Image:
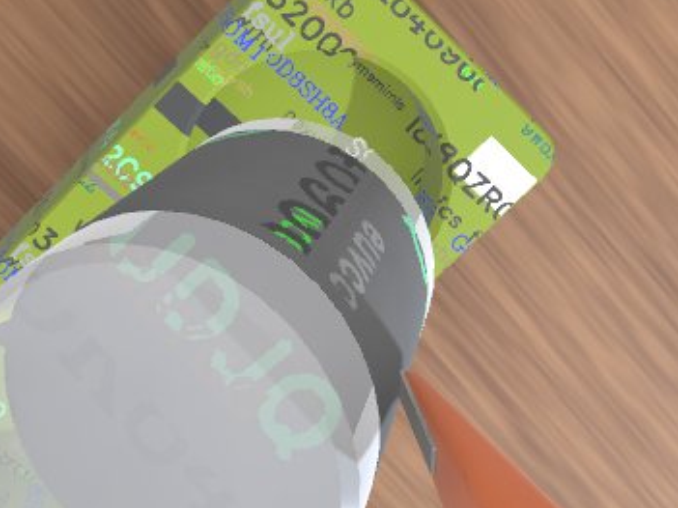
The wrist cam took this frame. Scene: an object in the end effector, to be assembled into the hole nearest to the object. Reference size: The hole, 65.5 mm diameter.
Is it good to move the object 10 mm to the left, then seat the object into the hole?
No. That move goes the wrong way. Tilt the object's tail end 19 degrees to the right and 8 degrees further from the camera, pivoting on its leading end. Shift the object 10 mm to the right. Then slide it straight in.
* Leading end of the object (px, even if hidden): (290, 254)
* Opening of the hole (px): (313, 180)
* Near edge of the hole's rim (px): (272, 58)
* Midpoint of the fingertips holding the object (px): (185, 380)
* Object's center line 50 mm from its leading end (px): (214, 356)
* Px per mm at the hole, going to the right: 4.0
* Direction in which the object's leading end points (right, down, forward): [0.35, -0.18, 0.92]
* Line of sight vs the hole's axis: 19 degrees
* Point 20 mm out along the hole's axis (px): (324, 207)
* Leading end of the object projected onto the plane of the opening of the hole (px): (274, 195)
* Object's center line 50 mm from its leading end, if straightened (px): (322, 371)
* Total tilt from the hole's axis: 20 degrees
